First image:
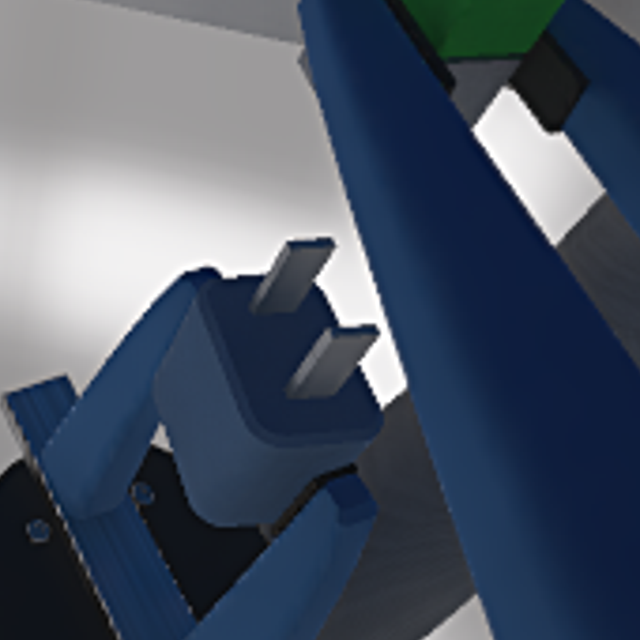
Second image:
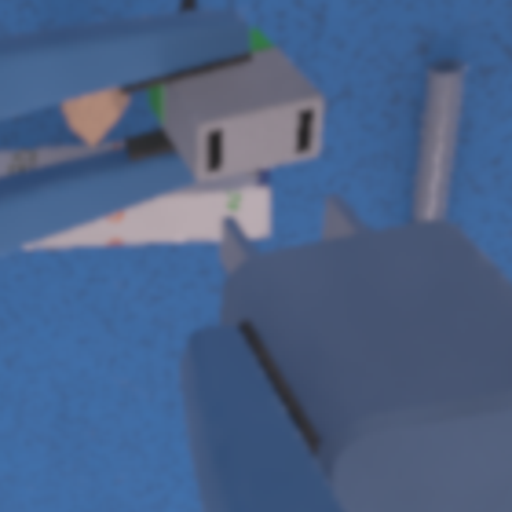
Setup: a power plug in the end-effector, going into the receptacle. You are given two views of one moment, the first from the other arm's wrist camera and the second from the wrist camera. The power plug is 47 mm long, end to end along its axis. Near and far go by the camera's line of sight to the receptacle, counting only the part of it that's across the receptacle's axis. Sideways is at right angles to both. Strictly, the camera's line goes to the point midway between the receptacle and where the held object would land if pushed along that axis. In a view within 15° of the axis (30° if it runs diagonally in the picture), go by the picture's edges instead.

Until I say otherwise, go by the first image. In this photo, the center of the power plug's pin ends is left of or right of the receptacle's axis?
Right
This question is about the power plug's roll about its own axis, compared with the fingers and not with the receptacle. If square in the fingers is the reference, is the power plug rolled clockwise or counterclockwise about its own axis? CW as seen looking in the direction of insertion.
Counterclockwise
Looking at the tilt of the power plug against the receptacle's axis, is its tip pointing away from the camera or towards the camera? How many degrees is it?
0°
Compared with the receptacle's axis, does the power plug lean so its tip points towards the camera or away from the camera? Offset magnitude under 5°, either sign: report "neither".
neither
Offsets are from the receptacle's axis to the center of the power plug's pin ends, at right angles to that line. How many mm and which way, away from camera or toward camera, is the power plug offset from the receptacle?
2.7 mm toward the camera.
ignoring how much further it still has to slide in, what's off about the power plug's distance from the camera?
it's too close
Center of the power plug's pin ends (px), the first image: (333, 284)
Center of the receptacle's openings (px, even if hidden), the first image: (366, 114)
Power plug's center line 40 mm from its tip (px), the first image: (240, 422)
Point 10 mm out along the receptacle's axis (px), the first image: (335, 167)
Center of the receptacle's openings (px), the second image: (259, 141)
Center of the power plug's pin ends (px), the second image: (276, 225)
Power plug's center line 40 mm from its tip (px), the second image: (423, 431)
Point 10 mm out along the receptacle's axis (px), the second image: (284, 173)
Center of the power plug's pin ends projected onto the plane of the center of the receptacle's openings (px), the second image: (212, 135)
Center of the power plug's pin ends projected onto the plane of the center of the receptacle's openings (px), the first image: (416, 159)
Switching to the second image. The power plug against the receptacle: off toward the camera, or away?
toward the camera
